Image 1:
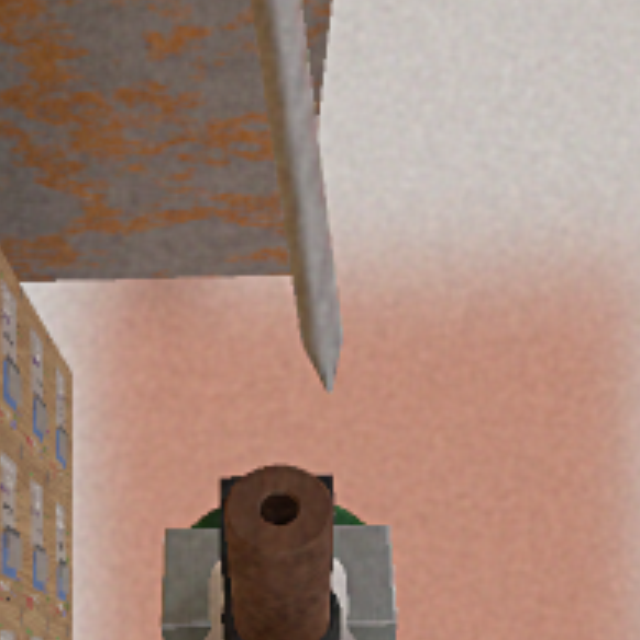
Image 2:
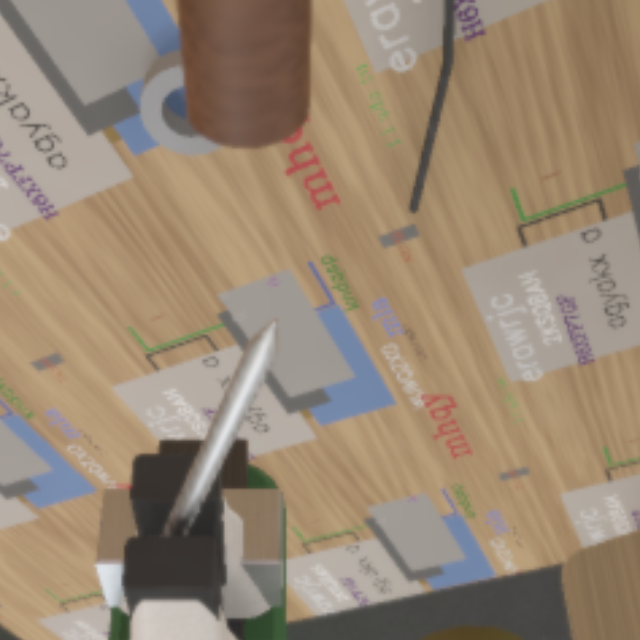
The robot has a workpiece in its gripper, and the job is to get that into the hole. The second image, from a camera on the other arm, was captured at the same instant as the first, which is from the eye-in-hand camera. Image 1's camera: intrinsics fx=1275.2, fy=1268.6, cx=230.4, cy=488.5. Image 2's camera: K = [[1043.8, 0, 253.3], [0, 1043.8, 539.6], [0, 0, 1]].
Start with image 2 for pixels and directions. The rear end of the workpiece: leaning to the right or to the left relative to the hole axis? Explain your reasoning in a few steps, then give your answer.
Tip at (276, 320)
50 mm back along its center line: (183, 514)
If it were straight, that would be at (278, 556)
The difference has a component of 94.8 px to the left
At about 6.57 px/mm, that's 94.8 / 6.57 = 14.4 mm
Its rear end leans asin(14.4 / 50) = 17° that way, so its tip points to the right
Final answer: Left

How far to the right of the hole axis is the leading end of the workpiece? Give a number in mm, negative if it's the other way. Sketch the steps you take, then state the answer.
Tip at (276, 320), hole at (248, 112)
Gap along the axis ≈ 22.8 mm
Pushed straight in, it lands at (274, 144)
Its miss has a component of 25.1 px to the right
Scale that way ≈ 10.65 px/mm
Offset = 25.1 / 10.65 = 2.4 mm
Final answer: 2.4

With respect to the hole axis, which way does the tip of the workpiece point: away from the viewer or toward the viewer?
Toward

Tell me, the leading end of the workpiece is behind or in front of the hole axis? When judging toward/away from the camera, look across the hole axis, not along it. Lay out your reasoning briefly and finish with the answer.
Image 2: tip at (276, 320), hole at (248, 112)
Image 1: tip at (329, 391), hole at (279, 507)
Let g be the gap along the axis, d the offset away from image 2's camera, and s the offset to the right in image 2
s ≈ 2.4 mm
In image 2 it looks 21.5 mm out along the axis: 0.82 g - 0.58 d + 0.01 s = 21.5
In image 1 it looks 4.8 mm across the axis (right is positive): -1.0 d - 0.03 s = 4.8
Solving: g = 22.7 mm, d = -4.9 mm
Final answer: In front
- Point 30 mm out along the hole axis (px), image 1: (274, 318)
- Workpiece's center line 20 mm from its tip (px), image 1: (301, 188)
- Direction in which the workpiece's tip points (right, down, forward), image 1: [0.16, 0.77, 0.62]
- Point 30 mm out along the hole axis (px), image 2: (256, 334)
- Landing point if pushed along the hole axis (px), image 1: (325, 526)

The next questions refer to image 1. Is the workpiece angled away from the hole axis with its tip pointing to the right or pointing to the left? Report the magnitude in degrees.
Right, 7°

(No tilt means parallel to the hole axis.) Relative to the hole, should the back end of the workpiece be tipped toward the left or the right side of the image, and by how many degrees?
Toward the right side, 7 degrees
